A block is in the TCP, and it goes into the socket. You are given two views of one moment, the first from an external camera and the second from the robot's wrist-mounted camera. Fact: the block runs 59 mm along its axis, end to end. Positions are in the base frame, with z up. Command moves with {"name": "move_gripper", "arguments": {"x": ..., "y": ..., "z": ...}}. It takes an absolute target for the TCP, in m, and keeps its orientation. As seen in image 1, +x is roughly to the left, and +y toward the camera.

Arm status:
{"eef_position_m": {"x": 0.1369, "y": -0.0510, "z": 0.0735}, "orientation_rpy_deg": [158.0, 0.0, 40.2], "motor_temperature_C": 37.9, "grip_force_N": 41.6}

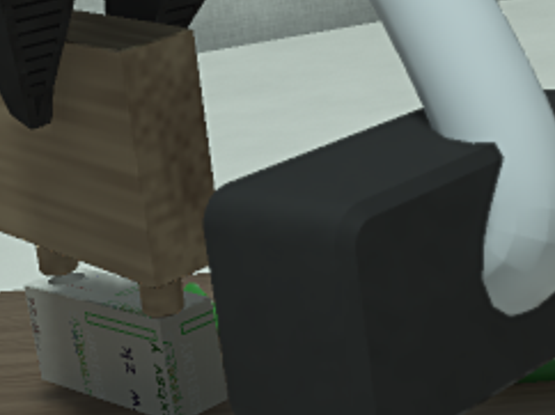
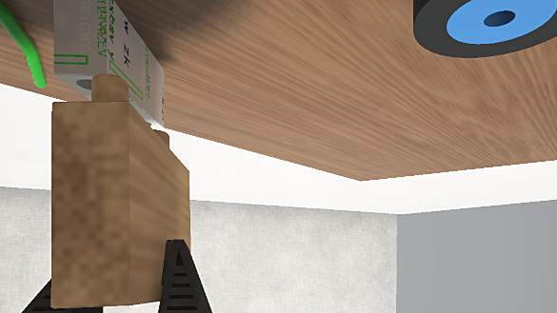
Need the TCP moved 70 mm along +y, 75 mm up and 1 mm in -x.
{"name": "move_gripper", "arguments": {"x": 0.1359, "y": 0.0190, "z": 0.1485}}
